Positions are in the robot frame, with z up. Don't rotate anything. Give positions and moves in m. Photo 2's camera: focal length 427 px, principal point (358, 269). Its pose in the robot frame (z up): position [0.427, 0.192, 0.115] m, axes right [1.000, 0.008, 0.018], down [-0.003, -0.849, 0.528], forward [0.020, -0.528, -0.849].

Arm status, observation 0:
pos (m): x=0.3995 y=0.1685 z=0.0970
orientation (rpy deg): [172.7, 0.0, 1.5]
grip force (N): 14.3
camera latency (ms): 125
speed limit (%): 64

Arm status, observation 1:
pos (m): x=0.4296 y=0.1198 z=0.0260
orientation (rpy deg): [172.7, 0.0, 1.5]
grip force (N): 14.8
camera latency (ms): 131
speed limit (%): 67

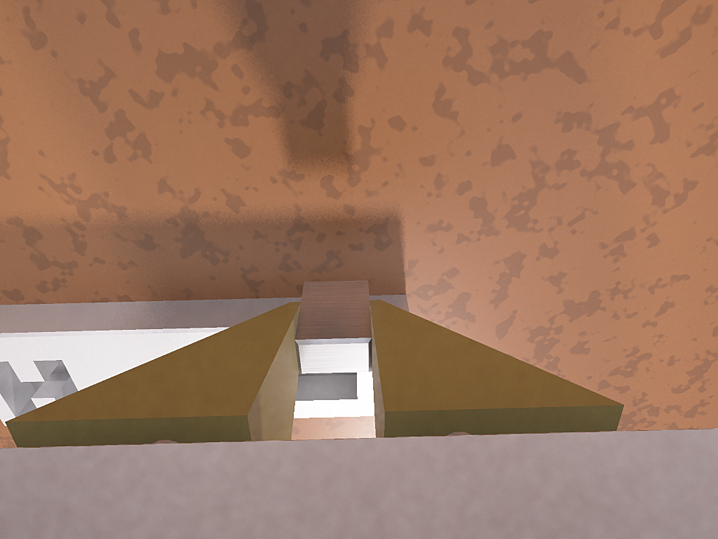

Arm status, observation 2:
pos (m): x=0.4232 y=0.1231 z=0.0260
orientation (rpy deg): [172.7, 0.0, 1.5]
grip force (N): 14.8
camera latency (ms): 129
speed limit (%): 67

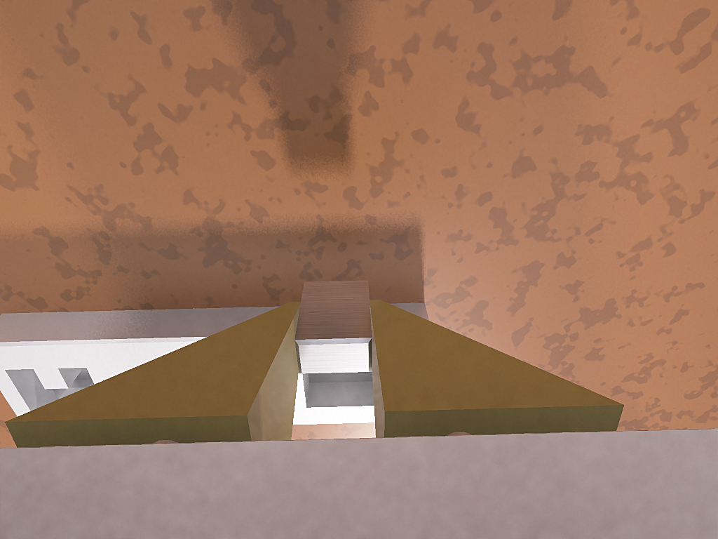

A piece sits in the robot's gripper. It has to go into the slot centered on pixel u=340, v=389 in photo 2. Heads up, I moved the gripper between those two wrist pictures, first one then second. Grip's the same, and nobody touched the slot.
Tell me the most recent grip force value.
14.8 N
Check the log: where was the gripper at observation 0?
x=0.3995 y=0.1685 z=0.0970
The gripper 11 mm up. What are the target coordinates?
x=0.4232 y=0.1231 z=0.0370
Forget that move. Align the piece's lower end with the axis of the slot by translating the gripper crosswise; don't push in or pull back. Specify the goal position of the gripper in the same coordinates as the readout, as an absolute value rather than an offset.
x=0.4235 y=0.0836 z=0.0260
